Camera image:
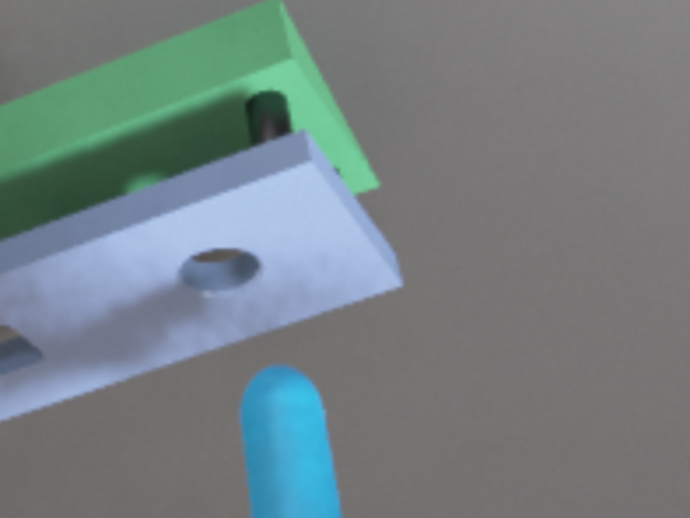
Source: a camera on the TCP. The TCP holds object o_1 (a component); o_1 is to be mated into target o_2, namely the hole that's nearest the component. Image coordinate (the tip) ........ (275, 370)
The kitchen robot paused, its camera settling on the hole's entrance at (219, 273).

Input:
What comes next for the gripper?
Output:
Shift the component 4.6 mm left and 1.8 mm away from the camera. Then guide it straight in.
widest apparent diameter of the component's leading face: 37 px
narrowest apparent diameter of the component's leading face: 18 px
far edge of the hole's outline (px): (222, 295)
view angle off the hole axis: 61°
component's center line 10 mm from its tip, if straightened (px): (291, 486)
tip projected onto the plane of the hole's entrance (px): (259, 259)
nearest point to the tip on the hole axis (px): (231, 385)
